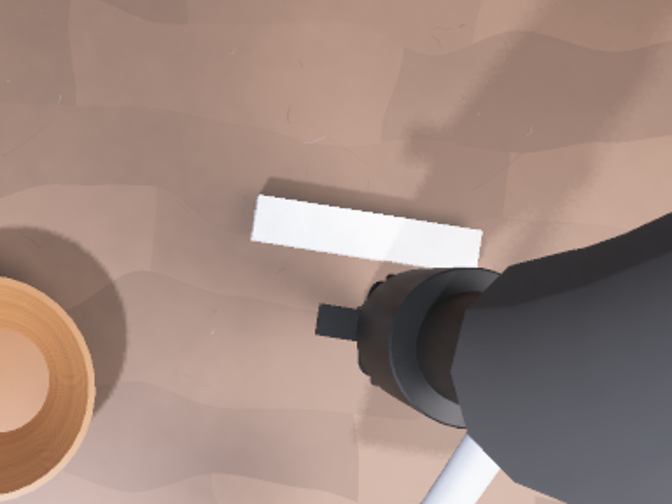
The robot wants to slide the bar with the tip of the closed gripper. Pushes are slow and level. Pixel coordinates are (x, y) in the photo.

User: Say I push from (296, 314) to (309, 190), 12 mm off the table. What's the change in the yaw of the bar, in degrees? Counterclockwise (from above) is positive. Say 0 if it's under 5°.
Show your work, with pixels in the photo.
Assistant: In the photo, it goes mostly up.
The center of mass is at (364, 235).
The push's line passes left of the center of mass.
Pushing up, left of the center of mass, turns it clockwise.
Answer: -32
